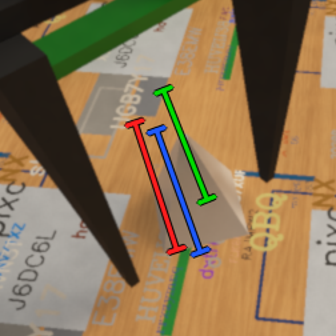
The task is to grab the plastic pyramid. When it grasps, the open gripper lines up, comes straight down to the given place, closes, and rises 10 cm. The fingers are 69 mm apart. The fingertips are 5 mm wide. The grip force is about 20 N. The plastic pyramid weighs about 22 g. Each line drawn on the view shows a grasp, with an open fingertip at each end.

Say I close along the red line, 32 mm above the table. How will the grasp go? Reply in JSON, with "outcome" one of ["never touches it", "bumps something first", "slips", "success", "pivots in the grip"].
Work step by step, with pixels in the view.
Open fingertips: [134, 122] and [176, 249]
Way in: clear.
Between the pads: nothing. They close 5 mm to the side of it.
Answer: {"outcome": "never touches it"}
